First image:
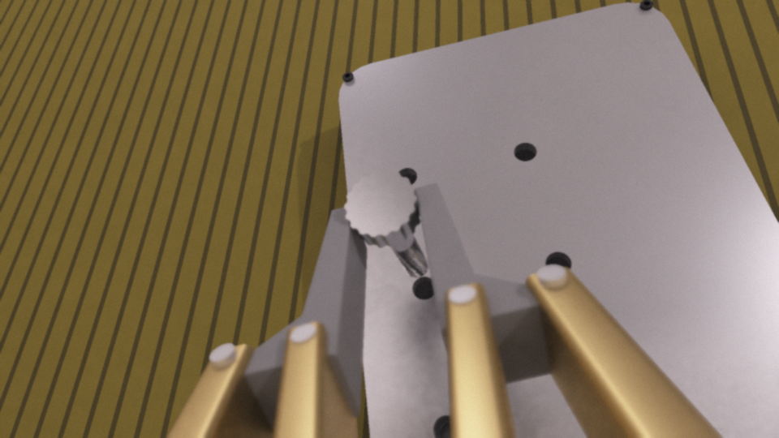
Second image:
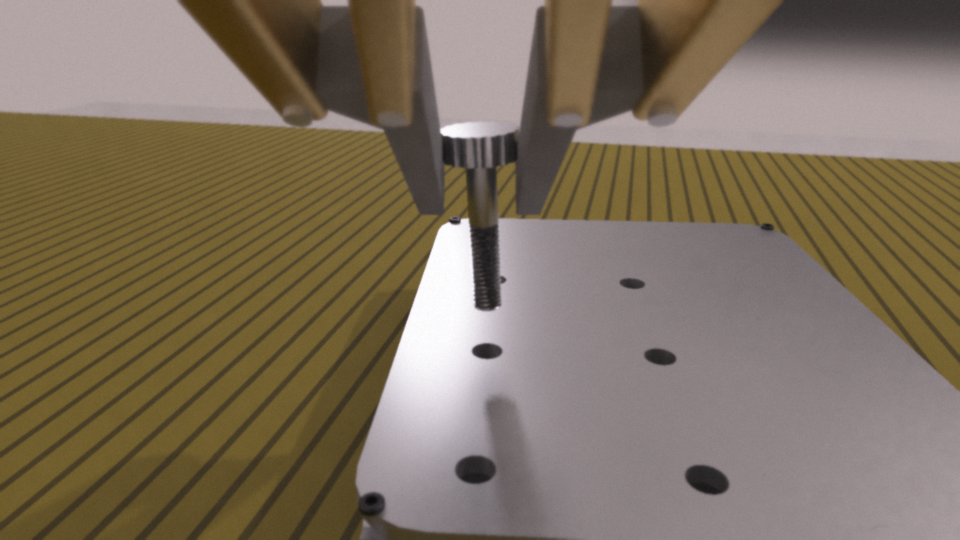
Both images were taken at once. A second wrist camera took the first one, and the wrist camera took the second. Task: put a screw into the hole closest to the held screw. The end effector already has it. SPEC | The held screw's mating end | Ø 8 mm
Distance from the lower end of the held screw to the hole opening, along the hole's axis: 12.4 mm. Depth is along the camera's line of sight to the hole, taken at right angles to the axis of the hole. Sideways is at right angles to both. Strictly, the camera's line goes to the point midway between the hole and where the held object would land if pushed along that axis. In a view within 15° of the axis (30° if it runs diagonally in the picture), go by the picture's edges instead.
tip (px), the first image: (417, 267)
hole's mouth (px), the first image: (424, 288)
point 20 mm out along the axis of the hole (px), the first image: (415, 268)
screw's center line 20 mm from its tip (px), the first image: (404, 244)
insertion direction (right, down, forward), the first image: [0.20, 0.44, 0.87]
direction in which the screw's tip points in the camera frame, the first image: [0.25, 0.43, 0.87]
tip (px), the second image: (487, 305)
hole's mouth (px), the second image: (486, 350)
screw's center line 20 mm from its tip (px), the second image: (484, 236)
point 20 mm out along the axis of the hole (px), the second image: (487, 285)
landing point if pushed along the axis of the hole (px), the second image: (487, 344)
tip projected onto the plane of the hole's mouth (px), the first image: (422, 279)
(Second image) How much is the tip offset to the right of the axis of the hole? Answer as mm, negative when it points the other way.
0.0
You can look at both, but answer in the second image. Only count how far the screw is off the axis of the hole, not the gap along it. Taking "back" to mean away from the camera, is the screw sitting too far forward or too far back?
too far back
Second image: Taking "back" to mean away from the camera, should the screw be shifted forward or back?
forward
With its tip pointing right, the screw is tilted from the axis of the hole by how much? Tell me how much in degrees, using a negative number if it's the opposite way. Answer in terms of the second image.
3
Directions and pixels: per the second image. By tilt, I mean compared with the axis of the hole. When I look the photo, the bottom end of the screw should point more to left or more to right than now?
left
